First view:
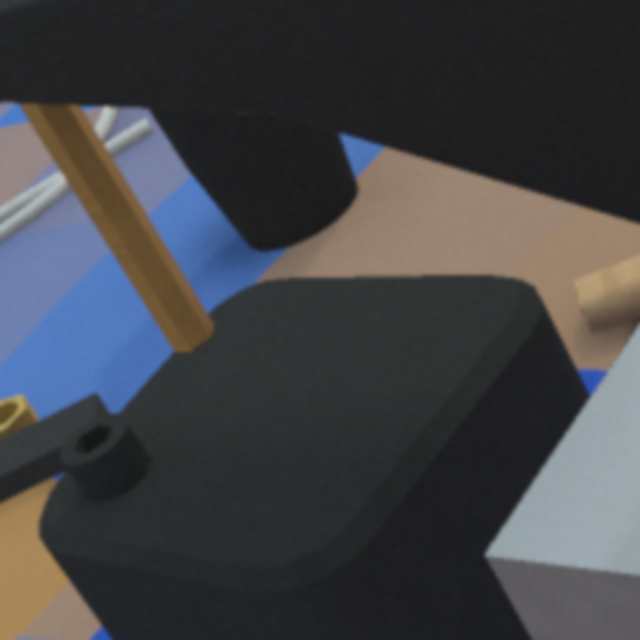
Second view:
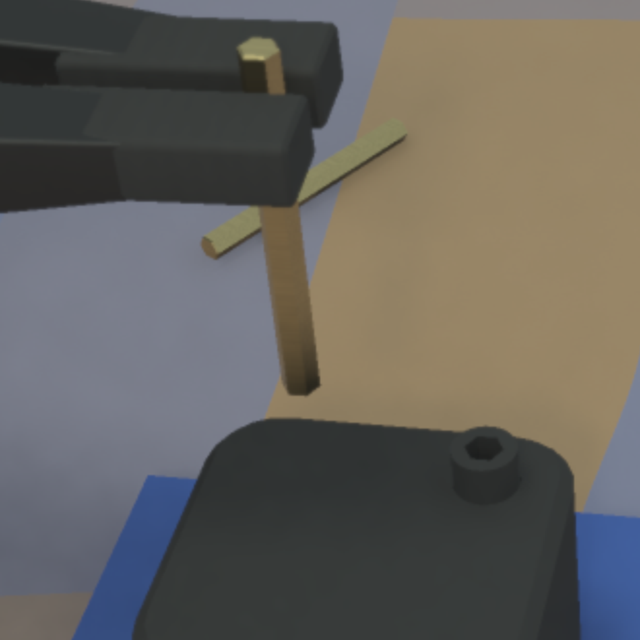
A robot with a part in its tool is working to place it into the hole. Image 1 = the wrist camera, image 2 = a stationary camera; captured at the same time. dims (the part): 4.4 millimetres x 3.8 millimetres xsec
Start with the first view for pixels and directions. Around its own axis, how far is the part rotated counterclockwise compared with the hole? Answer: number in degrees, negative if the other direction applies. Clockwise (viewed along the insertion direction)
2

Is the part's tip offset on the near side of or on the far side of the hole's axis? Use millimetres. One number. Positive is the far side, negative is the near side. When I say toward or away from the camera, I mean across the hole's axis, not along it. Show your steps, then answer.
The first view: bottom at [195, 340], hole at [92, 439]
The second view: bottom at [301, 386], hole at [483, 448]
Let g be the gap along the axis, d the offset away from the first view's camera, and s the offset to the right in the first view
s ≈ 13.5 mm
In the first view it looks 2.3 mm out along the axis: 0.89 g + 0.46 d - 0.02 s = 2.3
In the second view it looks 8.6 mm out along the axis: 0.75 g - 0.47 d - 0.46 s = 8.6
Solving: g = 10.5 mm, d = -14.7 mm
Answer: -14.7
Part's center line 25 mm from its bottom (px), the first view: [56, 115]
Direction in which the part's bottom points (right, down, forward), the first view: [0.54, 0.74, 0.39]
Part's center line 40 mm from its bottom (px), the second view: [262, 84]
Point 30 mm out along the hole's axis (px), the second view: [467, 238]
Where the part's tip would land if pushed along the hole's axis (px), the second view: [311, 456]
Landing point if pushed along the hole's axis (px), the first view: [248, 425]

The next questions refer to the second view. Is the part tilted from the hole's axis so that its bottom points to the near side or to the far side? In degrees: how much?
Far side, 1 degree

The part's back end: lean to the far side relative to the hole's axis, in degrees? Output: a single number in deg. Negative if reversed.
-1
